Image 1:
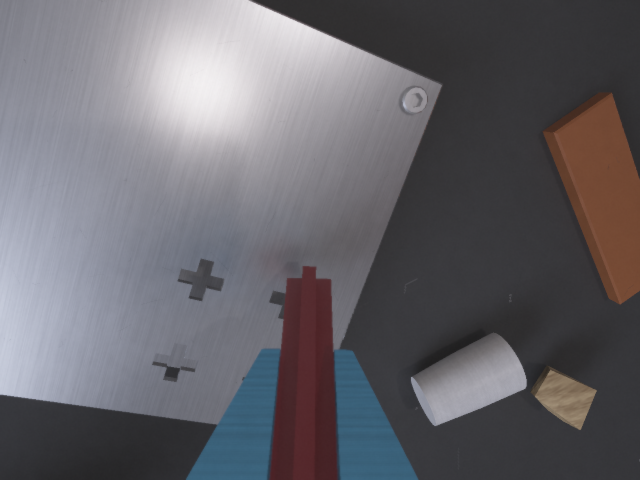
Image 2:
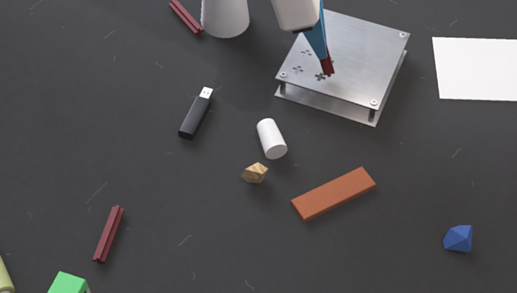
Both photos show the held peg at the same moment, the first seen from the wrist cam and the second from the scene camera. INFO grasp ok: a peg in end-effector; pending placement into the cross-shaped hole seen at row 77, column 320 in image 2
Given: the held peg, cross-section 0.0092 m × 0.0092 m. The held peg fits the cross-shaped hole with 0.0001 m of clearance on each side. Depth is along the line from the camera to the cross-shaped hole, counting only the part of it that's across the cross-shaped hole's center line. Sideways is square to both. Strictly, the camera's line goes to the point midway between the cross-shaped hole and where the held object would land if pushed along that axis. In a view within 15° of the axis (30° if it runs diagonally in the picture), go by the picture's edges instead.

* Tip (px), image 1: [308, 283]
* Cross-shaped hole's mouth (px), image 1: [290, 301]
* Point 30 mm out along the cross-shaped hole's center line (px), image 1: [321, 375]
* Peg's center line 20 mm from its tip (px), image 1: [306, 358]
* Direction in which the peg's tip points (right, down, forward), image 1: [-0.01, -0.57, 0.82]
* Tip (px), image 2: [329, 73]
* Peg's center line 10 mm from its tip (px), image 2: [326, 63]
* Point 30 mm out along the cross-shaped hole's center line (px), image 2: [322, 52]
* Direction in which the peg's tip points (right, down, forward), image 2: [0.29, 0.74, 0.60]
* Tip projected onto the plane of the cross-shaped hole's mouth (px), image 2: [328, 79]
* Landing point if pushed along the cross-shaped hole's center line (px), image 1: [302, 270]
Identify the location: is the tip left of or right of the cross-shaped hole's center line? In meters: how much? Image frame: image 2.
0.0074 m right
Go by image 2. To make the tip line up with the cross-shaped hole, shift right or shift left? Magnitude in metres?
0.0074 m left
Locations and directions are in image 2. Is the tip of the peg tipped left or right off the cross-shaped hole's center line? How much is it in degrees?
19 degrees right
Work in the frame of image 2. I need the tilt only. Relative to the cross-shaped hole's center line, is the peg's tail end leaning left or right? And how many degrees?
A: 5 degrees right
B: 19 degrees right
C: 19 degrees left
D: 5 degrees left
C
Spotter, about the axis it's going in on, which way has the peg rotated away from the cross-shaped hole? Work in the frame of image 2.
Counterclockwise
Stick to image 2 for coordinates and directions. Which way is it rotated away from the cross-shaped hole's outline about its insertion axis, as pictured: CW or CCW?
CCW
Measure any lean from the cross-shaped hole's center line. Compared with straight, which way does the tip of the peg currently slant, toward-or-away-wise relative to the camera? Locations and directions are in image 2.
Toward the camera
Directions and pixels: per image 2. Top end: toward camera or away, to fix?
toward
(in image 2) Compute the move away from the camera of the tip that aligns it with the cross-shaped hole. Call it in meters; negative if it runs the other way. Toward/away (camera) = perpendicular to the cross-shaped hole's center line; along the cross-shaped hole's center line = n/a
0.0022
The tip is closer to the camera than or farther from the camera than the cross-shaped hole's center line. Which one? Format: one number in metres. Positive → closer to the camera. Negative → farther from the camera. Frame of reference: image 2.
0.0022
